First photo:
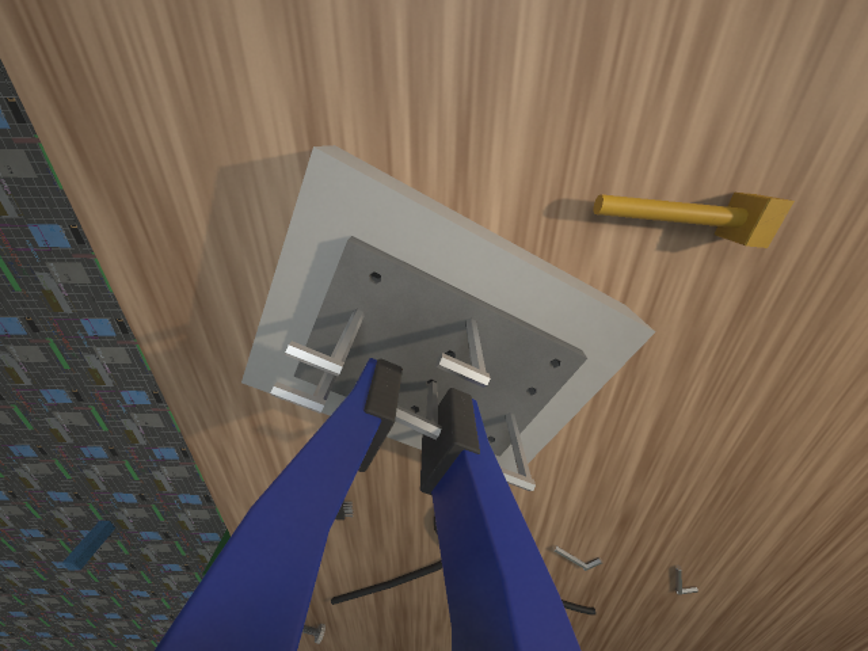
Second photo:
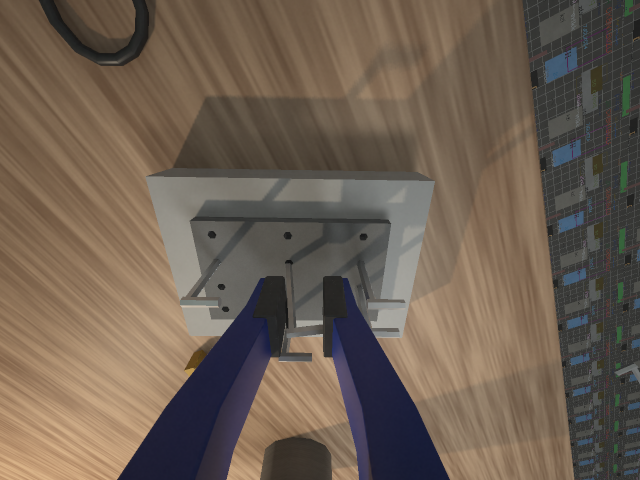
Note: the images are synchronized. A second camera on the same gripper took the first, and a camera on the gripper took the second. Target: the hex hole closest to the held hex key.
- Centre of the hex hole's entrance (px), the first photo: [431, 383]
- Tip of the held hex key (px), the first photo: [432, 386]
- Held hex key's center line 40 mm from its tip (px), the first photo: [432, 428]
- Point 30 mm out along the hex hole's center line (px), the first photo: [429, 435]
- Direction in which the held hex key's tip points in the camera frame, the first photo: [0.00, -0.17, 0.99]
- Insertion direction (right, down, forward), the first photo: [0.02, -0.48, 0.88]
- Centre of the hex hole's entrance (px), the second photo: [289, 263]
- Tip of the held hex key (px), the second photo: [287, 265]
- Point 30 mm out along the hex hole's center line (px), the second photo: [281, 295]
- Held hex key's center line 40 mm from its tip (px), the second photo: [291, 331]
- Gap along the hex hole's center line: 1.8 mm
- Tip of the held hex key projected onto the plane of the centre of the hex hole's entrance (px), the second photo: [288, 263]
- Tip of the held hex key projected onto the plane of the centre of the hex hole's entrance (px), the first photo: [433, 383]
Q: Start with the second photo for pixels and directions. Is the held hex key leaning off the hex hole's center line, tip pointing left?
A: Yes
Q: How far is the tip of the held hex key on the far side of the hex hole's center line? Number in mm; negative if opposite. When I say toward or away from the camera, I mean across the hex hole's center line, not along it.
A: 0.5
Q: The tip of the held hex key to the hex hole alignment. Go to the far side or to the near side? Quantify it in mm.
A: Near side, 0.5 mm
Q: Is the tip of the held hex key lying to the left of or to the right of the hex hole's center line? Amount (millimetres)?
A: Left, 0.4 mm
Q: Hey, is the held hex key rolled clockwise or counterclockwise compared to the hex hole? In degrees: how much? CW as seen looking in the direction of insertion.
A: Hard to tell from this view: probably between 29° clockwise and 5° counterclockwise. A closer look or another angle would help.
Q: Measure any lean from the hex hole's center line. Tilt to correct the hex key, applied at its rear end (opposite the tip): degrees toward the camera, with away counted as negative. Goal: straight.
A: 15°
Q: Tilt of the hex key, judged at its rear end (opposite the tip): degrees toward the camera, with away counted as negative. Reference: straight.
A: -15°
